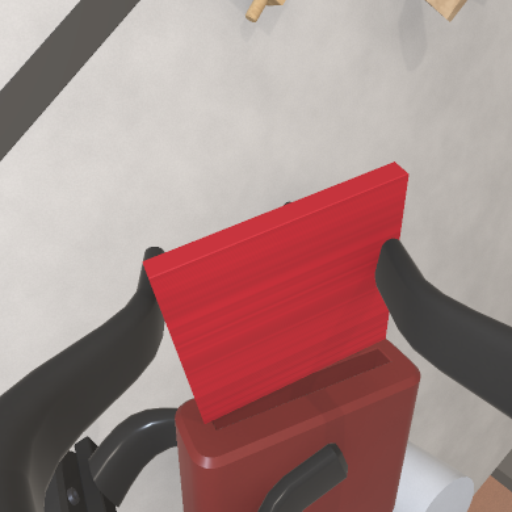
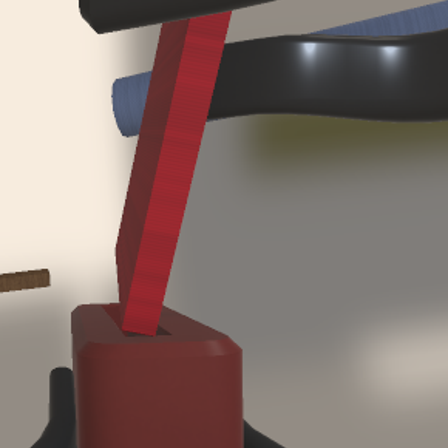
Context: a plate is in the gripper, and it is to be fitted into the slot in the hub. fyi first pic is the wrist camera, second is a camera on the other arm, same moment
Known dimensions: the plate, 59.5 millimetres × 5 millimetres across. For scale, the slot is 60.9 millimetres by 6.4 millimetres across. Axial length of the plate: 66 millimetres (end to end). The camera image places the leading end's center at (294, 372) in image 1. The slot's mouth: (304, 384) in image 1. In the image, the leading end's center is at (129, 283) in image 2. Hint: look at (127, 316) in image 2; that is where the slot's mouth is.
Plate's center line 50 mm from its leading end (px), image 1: (284, 264)
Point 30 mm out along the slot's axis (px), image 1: (309, 305)
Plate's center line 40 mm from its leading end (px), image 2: (176, 68)
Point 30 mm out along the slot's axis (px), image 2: (123, 166)
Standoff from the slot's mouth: 7 mm
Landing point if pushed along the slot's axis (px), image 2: (130, 318)
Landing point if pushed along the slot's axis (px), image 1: (293, 389)

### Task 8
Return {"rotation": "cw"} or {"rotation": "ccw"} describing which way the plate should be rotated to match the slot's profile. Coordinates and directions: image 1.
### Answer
{"rotation": "ccw"}

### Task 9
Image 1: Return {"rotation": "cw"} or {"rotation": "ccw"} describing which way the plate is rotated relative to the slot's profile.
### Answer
{"rotation": "cw"}

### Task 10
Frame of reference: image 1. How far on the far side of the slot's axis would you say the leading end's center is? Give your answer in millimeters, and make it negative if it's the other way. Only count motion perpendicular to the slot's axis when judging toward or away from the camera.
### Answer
-2

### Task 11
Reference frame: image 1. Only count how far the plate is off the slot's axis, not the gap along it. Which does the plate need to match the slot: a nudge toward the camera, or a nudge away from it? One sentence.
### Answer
It needs a nudge away from the camera.

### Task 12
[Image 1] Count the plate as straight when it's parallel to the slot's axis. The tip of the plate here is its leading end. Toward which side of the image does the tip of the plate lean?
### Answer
Right

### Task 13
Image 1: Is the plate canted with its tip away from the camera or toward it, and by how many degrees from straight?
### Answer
Tip away from the camera, 17°

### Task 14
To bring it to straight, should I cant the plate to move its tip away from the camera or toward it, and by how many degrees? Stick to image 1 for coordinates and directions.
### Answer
Tip toward the camera, 17°

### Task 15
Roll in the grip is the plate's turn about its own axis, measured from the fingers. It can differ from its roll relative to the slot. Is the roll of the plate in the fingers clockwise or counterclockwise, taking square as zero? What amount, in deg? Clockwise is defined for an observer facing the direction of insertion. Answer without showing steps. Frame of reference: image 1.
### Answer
Counterclockwise, 20°
